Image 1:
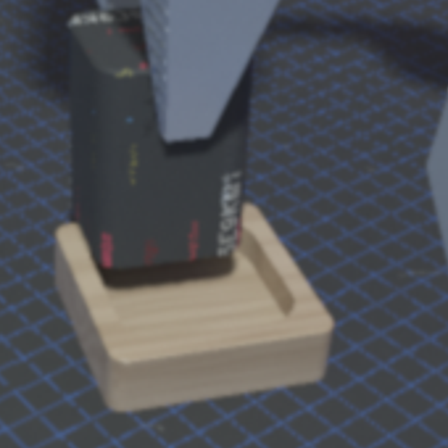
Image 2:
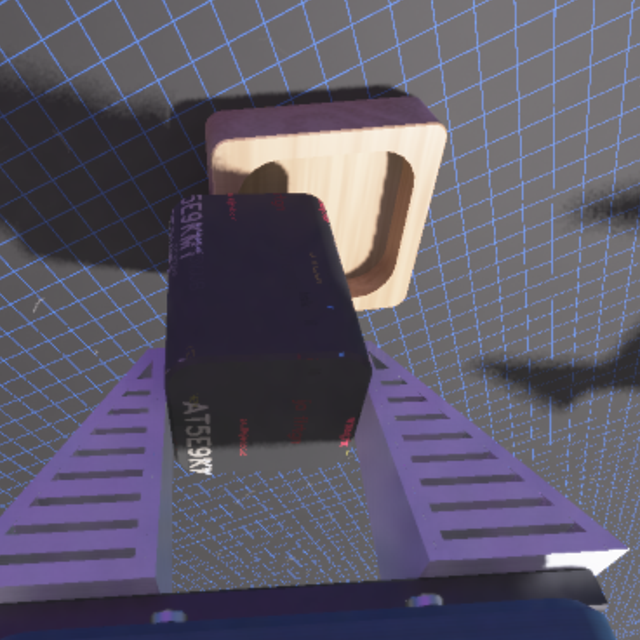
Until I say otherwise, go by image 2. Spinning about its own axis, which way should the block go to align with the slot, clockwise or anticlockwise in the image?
It should go anticlockwise.
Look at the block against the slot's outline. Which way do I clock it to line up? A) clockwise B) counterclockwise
B
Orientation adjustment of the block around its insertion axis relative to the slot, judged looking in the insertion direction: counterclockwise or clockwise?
counterclockwise
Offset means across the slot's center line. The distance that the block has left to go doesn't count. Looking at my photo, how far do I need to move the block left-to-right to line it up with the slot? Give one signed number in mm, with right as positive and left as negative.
+19.7 mm
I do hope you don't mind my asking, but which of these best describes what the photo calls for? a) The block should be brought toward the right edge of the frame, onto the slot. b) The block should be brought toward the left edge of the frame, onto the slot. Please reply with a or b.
a
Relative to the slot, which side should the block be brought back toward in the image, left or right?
Right
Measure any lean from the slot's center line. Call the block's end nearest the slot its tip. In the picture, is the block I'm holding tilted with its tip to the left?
No
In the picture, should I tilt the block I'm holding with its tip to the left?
Yes
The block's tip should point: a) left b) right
a
